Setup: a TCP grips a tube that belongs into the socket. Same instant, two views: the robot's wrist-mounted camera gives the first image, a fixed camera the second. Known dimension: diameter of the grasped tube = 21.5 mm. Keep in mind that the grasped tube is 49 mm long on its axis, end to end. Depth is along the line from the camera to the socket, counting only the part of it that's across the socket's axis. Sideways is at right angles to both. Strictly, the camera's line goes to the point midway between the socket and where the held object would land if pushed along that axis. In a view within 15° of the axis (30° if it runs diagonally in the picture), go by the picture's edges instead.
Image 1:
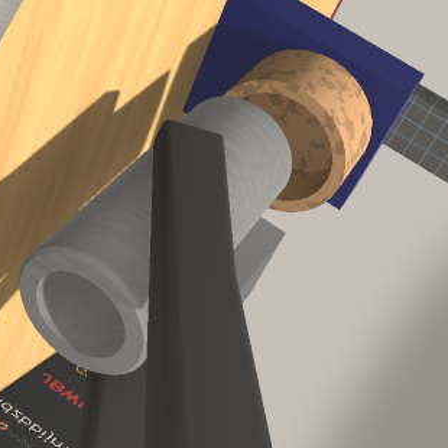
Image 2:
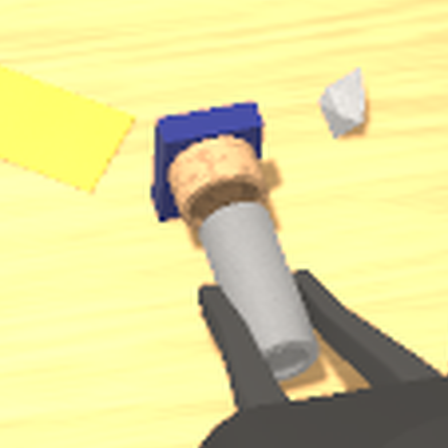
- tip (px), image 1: [236, 151]
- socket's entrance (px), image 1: [275, 148]
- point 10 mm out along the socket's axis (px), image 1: [252, 174]
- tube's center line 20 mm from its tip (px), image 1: [182, 207]
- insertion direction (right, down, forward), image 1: [0.45, -0.47, 0.76]
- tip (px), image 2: [234, 225]
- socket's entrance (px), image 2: [225, 204]
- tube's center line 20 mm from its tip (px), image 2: [254, 279]
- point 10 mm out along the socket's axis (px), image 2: [234, 231]
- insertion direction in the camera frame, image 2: [-0.25, -0.77, 0.59]
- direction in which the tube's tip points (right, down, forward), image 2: [-0.26, -0.77, 0.58]
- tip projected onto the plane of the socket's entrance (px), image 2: [230, 214]
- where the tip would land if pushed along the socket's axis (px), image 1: [246, 140]

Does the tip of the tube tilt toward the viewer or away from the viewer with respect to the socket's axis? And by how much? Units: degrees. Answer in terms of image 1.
toward, 1°
